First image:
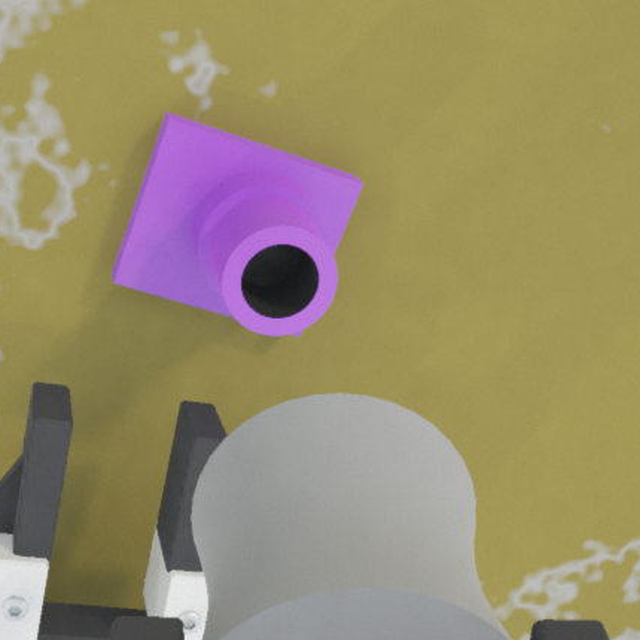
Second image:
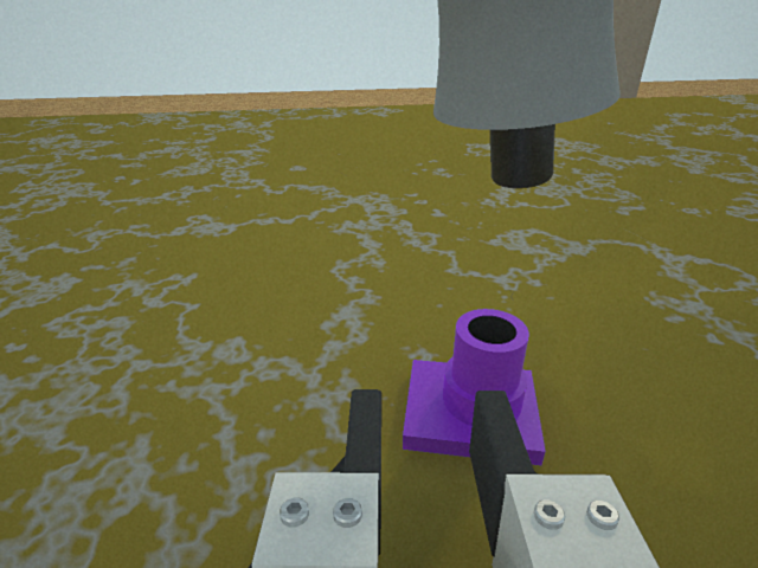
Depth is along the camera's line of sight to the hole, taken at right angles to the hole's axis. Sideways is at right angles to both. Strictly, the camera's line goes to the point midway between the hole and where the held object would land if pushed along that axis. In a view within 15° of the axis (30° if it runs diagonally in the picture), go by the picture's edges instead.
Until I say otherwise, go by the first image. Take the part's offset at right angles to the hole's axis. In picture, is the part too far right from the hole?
No

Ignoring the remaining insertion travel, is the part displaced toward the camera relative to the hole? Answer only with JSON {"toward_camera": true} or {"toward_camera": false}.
{"toward_camera": false}

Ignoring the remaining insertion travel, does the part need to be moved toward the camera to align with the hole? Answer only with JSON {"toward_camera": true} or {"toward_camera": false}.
{"toward_camera": true}

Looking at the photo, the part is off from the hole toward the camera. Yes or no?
No

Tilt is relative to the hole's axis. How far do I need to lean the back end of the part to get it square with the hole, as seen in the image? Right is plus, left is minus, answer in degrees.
8.2°

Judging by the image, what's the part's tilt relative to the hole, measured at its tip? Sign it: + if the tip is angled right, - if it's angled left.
8.2°

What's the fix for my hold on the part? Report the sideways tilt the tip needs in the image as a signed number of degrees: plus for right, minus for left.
-8.2°
